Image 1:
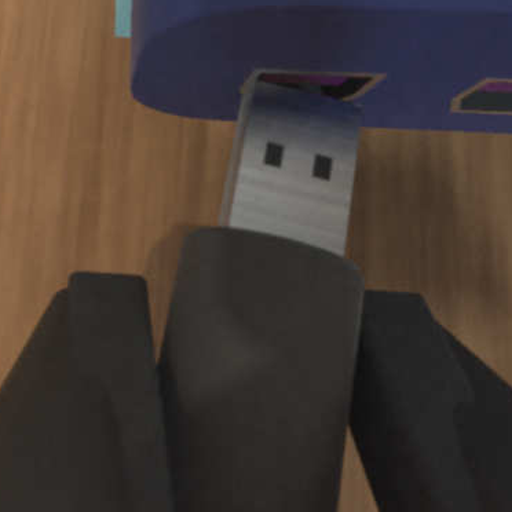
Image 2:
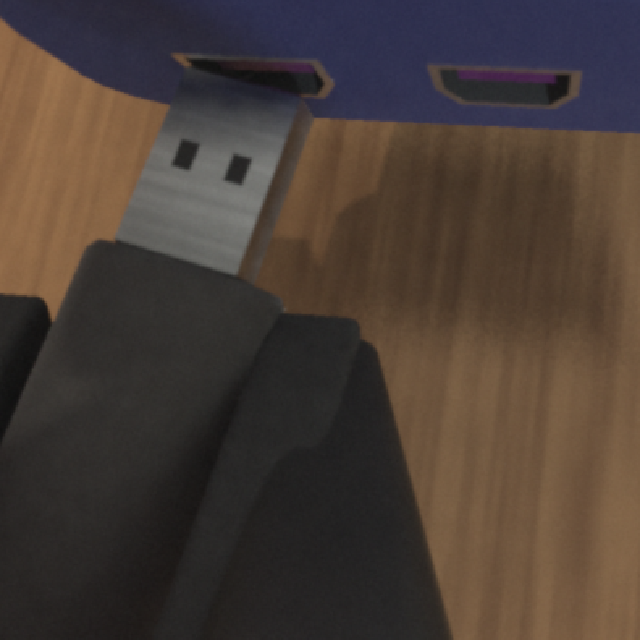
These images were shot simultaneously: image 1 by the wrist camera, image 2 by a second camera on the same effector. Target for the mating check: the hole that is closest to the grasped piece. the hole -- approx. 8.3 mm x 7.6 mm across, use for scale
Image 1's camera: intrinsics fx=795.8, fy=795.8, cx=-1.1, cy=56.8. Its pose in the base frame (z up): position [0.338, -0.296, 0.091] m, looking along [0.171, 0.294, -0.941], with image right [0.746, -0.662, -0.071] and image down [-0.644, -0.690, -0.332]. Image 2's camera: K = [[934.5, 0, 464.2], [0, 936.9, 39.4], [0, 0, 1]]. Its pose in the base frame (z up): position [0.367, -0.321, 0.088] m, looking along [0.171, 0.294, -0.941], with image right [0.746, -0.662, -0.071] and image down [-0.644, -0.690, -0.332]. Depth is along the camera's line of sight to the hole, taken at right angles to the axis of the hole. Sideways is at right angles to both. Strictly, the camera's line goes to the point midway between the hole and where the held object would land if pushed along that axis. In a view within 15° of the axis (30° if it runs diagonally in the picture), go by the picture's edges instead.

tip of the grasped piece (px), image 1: [294, 105]
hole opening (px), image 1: [303, 88]
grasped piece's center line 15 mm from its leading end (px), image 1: [264, 292]
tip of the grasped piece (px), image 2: [258, 96]
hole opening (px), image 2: [263, 77]
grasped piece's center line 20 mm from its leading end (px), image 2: [141, 399]
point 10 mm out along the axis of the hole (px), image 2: [241, 227]
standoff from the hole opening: 1 mm
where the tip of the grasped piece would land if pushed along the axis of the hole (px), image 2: [260, 81]
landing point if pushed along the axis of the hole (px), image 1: [293, 92]

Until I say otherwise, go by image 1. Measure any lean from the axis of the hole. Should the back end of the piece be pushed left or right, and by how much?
Right, 11°

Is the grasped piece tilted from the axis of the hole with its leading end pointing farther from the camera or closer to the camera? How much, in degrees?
6° farther

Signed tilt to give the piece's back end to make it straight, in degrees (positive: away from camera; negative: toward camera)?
+6°

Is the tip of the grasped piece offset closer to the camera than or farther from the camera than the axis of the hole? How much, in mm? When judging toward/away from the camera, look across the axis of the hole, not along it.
1 mm farther

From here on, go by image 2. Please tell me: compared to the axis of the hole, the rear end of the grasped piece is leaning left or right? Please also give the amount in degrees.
12° left

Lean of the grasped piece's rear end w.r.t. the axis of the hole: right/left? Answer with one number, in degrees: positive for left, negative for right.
+12
